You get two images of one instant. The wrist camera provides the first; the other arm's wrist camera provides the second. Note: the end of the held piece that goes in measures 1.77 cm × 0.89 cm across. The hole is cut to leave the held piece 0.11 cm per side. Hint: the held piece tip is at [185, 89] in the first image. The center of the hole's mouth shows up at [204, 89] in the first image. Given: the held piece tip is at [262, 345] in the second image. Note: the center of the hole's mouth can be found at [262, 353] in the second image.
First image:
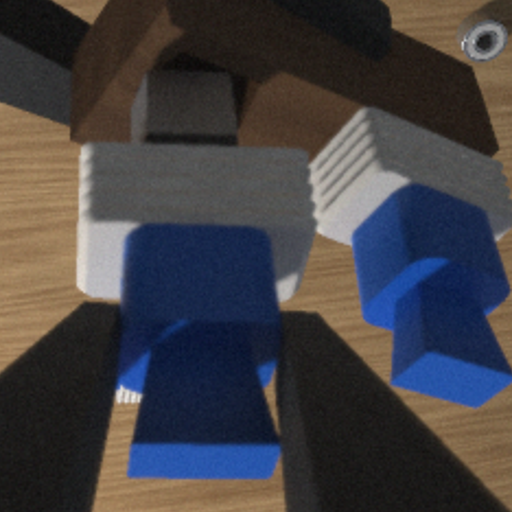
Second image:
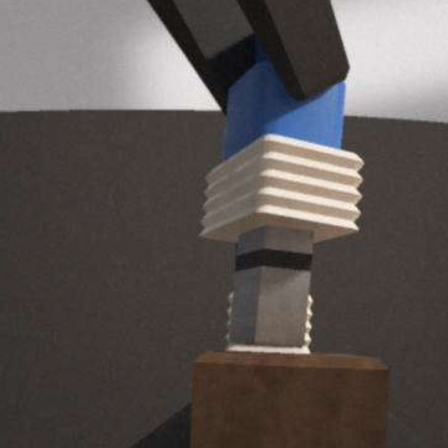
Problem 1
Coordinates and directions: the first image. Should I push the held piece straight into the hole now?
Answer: Not yet. Swing the held piece's back end 3° nearer to the camera, pivoting on its tip. Turn it 25° clockwise, as seen from its back end. Move the held piece 3.1 mm to the right and 1.9 mm further from the camera. Then guide it straight in.
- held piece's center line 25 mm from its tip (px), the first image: [191, 206]
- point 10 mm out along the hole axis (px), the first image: [208, 131]
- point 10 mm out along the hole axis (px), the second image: [264, 302]
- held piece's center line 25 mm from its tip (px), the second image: [274, 216]
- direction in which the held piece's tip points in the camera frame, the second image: [-0.09, 0.99, -0.10]
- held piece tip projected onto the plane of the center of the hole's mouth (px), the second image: [262, 353]
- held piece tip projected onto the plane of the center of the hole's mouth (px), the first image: [185, 82]
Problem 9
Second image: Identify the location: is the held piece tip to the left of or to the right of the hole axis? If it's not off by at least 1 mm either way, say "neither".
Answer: neither
